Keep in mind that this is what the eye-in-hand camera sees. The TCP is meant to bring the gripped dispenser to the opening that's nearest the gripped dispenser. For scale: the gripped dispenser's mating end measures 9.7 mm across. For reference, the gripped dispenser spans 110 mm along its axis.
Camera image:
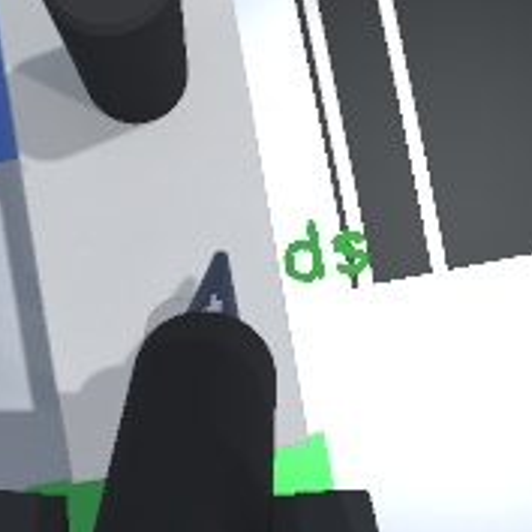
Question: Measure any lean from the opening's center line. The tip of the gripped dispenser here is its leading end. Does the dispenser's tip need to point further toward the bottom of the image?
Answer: Yes
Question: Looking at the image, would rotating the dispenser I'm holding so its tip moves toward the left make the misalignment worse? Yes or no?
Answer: No
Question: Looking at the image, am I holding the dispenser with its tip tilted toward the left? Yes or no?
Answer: No
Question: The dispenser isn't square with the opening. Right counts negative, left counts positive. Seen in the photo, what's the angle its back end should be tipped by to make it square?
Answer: -3°
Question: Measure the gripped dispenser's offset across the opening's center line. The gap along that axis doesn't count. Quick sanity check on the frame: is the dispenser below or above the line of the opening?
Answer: Above
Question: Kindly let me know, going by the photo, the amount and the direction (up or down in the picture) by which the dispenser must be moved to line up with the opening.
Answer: Down, 9.9 mm
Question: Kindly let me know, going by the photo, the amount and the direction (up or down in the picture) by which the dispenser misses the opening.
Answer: Up, 9.9 mm
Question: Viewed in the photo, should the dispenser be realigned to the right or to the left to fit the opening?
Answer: Left
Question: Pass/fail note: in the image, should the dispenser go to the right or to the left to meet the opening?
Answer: To the left
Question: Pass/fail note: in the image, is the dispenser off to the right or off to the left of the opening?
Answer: Off to the right
